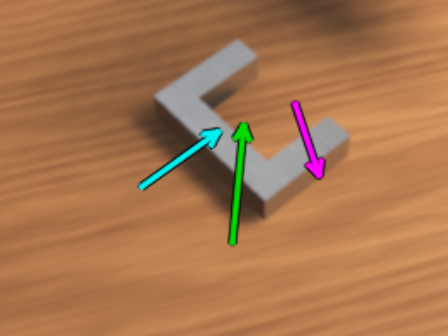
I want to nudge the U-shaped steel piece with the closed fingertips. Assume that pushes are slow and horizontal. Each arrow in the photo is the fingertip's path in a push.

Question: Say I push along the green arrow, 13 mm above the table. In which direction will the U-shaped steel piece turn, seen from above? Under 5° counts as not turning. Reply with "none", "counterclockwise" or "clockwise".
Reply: counterclockwise
